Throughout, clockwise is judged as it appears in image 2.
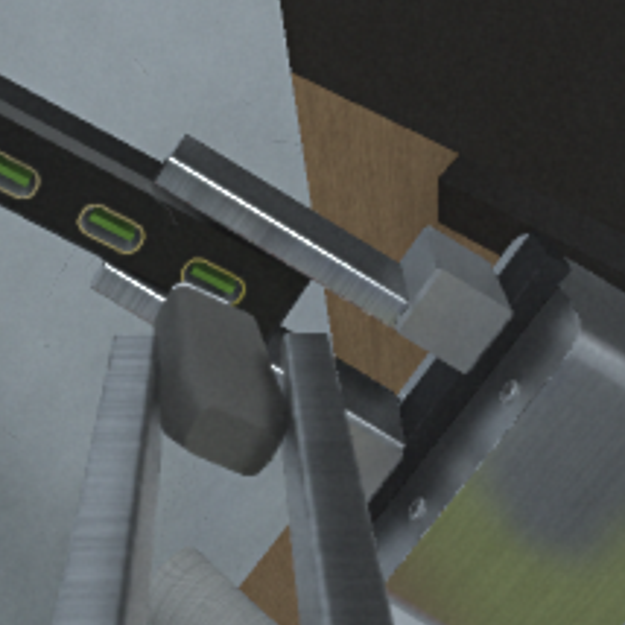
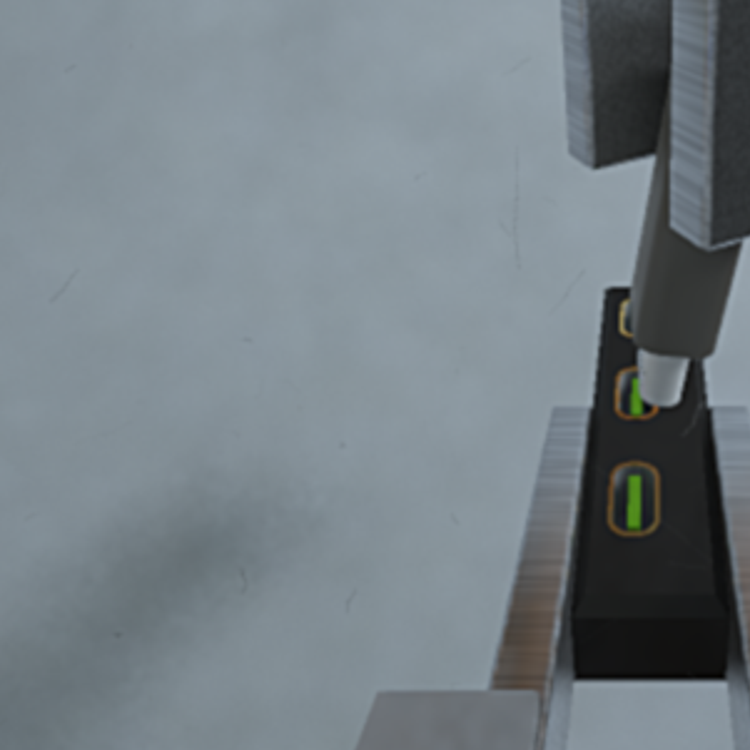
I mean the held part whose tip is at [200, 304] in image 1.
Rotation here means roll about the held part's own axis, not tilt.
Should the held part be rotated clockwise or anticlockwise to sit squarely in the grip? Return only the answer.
anticlockwise
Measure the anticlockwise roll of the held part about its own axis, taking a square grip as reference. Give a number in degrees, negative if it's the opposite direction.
-28
